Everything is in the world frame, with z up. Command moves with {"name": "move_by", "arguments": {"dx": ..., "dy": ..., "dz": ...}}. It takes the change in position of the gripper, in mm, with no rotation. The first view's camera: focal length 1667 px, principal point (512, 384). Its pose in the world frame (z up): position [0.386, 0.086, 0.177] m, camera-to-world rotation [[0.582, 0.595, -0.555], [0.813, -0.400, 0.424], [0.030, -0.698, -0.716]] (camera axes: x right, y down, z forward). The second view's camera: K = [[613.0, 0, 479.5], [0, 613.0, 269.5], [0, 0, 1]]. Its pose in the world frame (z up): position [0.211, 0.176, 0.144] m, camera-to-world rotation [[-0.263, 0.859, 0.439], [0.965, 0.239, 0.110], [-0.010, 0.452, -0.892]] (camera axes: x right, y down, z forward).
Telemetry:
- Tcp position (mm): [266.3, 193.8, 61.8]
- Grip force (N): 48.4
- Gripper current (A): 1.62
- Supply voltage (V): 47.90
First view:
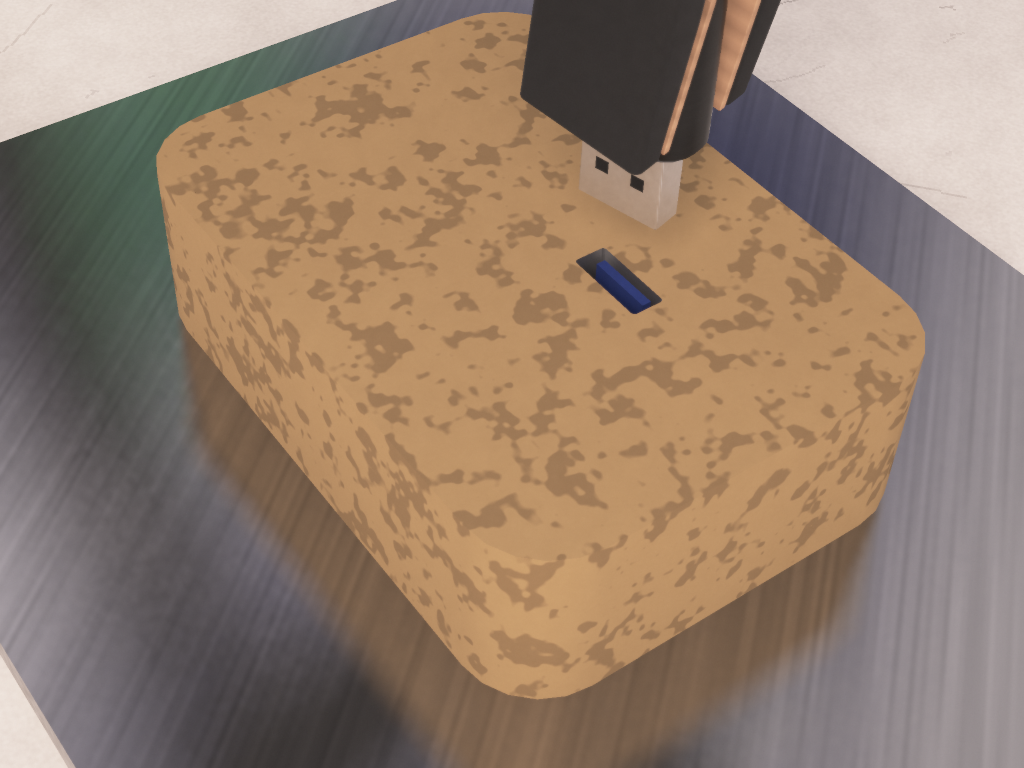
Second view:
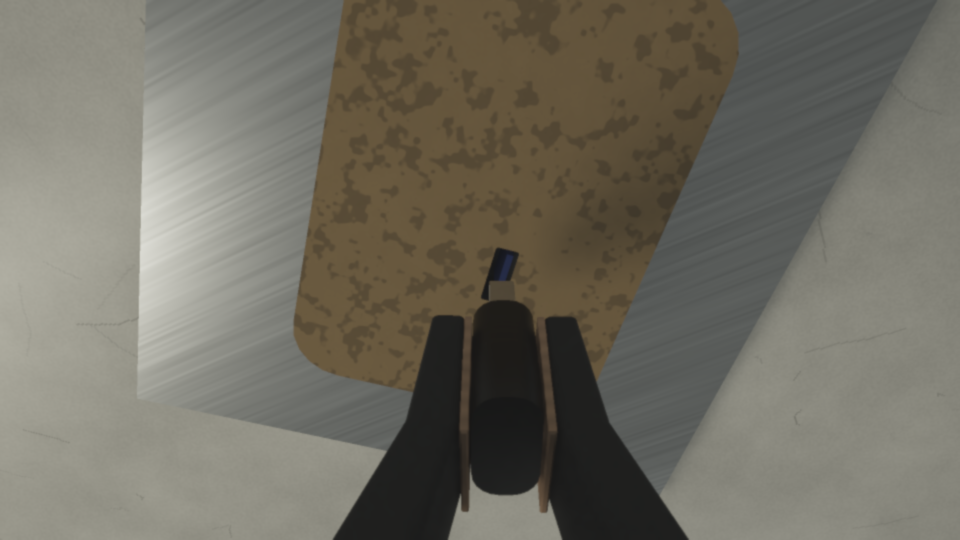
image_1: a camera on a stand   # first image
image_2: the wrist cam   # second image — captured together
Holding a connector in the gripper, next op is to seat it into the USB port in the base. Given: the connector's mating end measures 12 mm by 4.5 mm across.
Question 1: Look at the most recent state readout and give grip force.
48.4 N
